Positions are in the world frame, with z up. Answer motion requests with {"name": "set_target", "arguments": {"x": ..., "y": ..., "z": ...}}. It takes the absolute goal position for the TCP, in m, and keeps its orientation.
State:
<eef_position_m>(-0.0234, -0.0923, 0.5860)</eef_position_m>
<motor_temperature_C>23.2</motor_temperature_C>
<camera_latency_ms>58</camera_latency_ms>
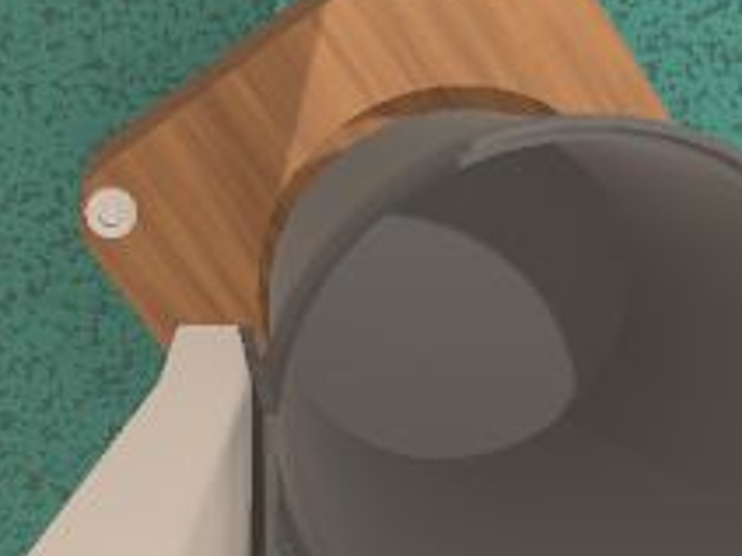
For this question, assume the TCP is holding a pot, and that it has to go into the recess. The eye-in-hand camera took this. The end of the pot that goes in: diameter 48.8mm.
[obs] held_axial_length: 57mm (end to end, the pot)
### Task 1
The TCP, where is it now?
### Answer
(-0.0234, -0.0923, 0.5860)
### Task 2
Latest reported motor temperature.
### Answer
23.2 C
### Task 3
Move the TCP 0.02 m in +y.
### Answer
{"name": "set_target", "arguments": {"x": -0.0234, "y": -0.0723, "z": 0.5860}}
